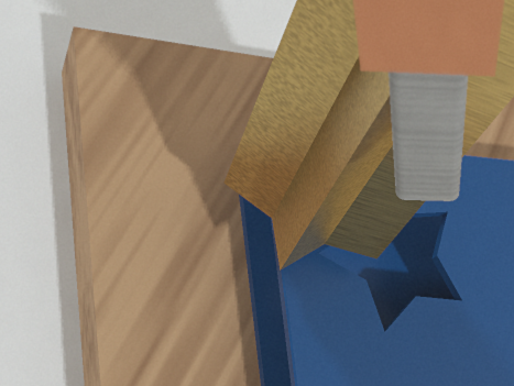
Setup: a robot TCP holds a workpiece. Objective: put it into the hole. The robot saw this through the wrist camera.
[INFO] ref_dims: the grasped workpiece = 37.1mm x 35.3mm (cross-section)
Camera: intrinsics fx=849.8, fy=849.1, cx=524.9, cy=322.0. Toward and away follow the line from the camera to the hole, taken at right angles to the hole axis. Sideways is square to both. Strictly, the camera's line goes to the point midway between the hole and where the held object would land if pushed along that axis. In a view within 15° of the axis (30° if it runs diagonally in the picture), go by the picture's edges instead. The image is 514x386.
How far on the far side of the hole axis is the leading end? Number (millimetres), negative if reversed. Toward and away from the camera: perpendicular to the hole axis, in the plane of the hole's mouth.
-10.7
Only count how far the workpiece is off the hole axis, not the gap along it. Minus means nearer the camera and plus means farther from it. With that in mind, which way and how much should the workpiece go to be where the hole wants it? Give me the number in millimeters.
+10.7 mm
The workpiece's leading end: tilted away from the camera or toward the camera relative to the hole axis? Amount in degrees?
away, 1°
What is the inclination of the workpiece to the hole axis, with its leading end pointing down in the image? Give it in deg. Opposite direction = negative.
+6
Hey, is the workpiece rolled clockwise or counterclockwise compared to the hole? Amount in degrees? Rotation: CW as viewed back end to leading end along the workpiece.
clockwise, 12°
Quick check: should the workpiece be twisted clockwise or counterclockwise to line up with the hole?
counterclockwise
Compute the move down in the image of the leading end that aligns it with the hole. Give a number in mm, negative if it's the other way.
+22.2
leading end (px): x=312, y=201
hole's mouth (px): x=396, y=254
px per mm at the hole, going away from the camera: 3.4
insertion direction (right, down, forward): [-0.56, 0.27, 0.79]
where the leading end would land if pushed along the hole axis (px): x=304, y=209
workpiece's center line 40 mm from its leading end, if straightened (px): x=387, y=122
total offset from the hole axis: 24.7 mm
